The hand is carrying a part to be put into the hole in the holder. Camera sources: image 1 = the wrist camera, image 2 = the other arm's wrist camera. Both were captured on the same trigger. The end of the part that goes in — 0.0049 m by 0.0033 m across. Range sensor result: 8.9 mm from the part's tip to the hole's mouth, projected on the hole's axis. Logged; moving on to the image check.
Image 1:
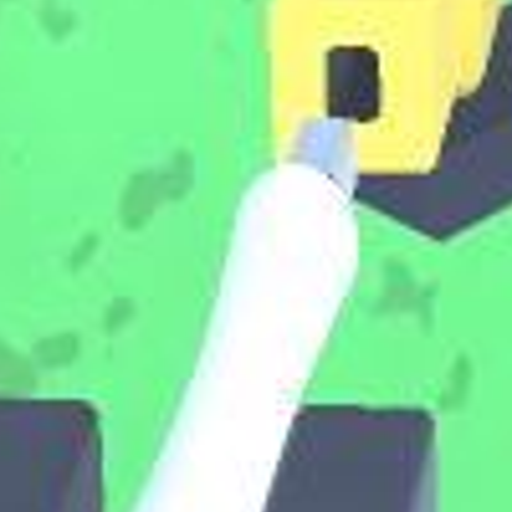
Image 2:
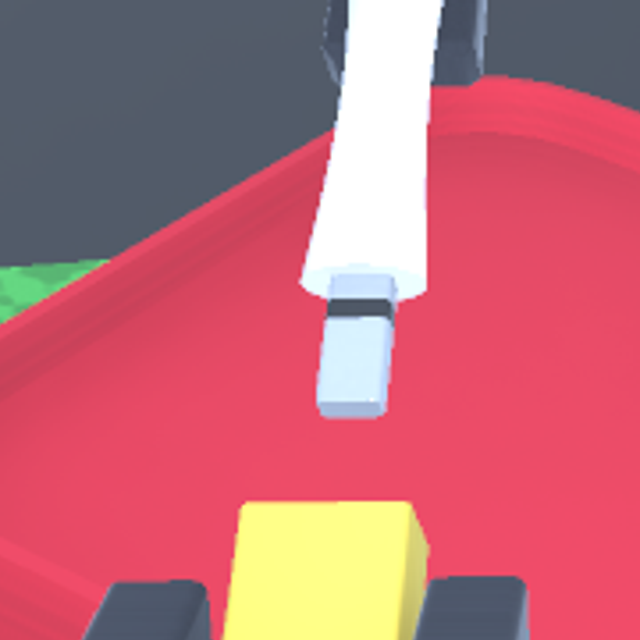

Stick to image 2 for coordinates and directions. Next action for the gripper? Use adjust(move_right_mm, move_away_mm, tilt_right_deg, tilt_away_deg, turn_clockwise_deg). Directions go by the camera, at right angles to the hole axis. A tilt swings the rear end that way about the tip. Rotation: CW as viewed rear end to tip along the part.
adjust(0.0, 0.0, 0, 0, 0)
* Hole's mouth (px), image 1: (352, 84)
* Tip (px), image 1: (328, 154)
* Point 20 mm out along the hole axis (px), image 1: (293, 251)
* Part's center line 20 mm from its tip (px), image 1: (262, 339)
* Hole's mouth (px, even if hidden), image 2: (337, 527)
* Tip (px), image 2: (350, 409)
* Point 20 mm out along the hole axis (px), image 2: (365, 273)
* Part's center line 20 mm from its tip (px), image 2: (376, 172)
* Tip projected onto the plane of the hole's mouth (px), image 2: (337, 527)
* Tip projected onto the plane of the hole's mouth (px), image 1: (352, 84)
